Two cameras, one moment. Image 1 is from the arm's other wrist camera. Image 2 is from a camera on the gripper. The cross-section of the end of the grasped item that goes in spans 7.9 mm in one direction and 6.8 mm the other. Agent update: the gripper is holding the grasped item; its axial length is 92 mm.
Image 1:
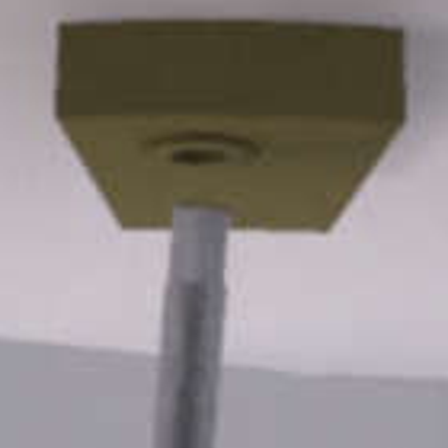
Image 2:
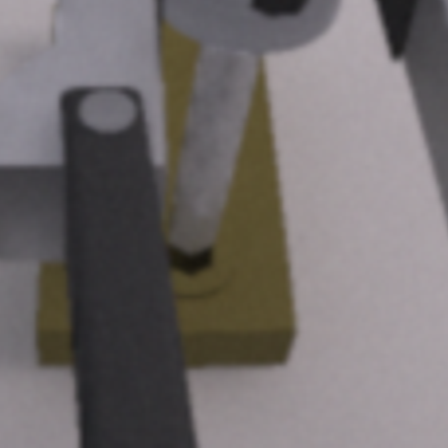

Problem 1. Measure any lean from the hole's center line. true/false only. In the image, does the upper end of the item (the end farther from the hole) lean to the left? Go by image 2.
false

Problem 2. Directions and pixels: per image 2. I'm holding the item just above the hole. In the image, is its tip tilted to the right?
No

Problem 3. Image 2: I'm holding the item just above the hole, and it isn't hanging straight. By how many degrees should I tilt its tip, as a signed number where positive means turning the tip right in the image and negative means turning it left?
3°

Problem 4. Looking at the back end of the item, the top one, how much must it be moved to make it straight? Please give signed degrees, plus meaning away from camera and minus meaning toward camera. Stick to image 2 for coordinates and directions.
-4°

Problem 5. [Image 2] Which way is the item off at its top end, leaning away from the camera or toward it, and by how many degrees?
Away from the camera, 4°
